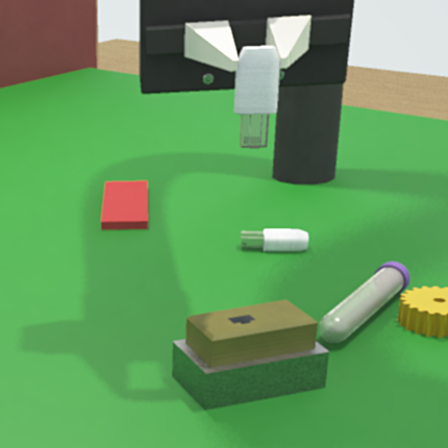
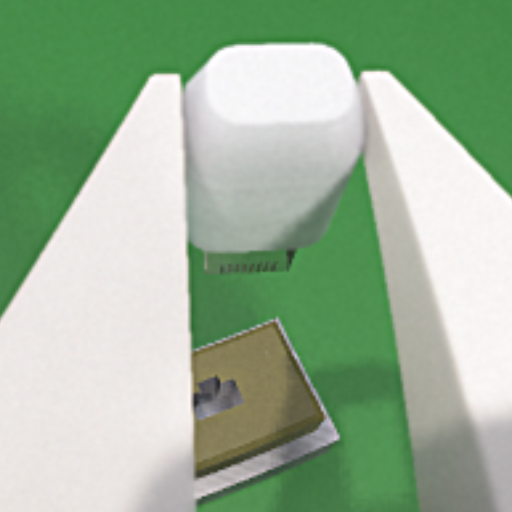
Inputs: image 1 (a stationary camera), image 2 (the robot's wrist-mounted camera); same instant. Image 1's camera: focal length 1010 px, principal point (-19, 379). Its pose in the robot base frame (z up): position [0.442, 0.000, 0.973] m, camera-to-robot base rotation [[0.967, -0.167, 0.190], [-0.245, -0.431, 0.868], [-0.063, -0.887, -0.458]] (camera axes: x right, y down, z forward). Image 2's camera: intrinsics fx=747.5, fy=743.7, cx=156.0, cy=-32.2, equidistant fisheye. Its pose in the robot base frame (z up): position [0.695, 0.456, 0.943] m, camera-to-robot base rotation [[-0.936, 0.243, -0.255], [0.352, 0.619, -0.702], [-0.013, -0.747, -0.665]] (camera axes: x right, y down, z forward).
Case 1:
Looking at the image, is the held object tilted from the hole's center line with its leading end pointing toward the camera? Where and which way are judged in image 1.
Yes

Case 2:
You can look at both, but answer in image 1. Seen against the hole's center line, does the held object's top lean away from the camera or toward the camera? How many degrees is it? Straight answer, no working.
Away, 6°

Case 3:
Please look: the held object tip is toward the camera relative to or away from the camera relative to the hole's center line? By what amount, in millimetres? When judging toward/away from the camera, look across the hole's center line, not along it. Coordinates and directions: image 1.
Away, 1.4 mm

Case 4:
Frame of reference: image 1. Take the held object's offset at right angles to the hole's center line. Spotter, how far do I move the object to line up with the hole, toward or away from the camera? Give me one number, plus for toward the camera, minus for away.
+1.4 mm

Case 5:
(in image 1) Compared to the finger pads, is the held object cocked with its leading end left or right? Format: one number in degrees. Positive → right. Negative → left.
-1

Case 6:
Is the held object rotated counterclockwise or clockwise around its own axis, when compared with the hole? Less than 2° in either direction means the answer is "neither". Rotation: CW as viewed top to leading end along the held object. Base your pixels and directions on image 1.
Clockwise
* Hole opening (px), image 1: (241, 319)
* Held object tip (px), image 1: (253, 146)
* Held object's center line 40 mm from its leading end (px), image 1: (258, 54)
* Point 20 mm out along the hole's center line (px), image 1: (243, 281)
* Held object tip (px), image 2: (245, 251)
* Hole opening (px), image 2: (216, 399)
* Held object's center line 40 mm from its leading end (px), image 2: (276, 100)
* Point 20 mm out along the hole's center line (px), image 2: (221, 376)
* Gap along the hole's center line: 85.5 mm
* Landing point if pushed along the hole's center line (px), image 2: (213, 404)
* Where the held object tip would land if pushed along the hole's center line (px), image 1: (242, 317)
